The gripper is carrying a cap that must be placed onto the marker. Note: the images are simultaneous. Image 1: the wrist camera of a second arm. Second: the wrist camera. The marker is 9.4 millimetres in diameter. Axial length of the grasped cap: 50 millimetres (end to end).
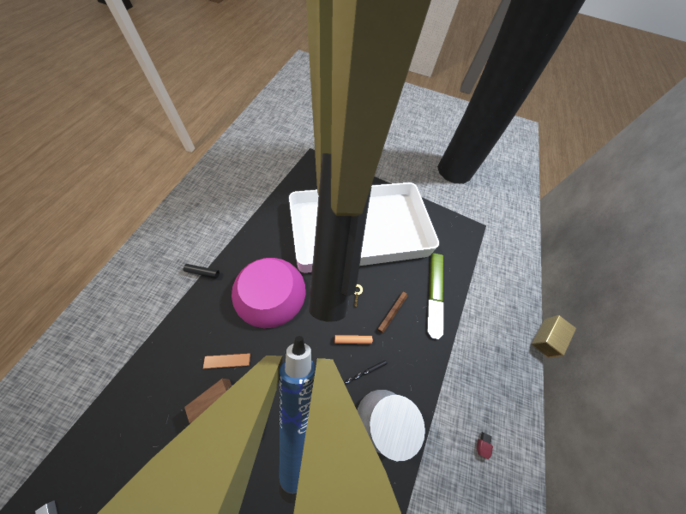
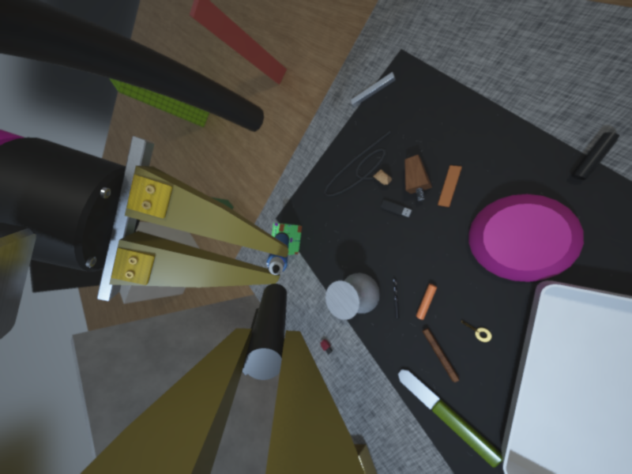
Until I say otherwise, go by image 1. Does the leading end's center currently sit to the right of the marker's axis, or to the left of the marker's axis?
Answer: Right
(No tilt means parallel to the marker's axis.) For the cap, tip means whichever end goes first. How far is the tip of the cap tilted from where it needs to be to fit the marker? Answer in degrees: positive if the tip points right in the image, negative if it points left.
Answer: -2°
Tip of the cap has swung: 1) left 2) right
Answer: 1
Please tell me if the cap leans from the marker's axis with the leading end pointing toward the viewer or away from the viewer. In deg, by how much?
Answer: 0°
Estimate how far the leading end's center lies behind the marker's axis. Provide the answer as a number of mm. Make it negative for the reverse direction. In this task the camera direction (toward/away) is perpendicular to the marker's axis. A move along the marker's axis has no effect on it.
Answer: 3.0
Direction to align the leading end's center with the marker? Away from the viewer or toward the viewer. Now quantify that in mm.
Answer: 3.0 mm toward
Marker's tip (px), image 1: (299, 338)
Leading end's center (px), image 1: (327, 311)
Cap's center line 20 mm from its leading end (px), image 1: (334, 256)
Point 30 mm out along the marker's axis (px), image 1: (301, 256)
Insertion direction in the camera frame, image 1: [-0.09, 0.94, 0.34]
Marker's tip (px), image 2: (275, 271)
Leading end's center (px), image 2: (275, 294)
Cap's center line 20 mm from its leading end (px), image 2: (271, 315)
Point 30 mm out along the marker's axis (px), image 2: (270, 295)
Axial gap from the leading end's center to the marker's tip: 9.3 mm
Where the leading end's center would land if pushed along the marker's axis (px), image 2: (276, 286)
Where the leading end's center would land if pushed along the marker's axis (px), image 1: (326, 333)
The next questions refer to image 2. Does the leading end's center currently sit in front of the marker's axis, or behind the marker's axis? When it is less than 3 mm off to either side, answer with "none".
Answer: Behind
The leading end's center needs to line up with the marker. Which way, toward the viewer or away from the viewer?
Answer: Toward
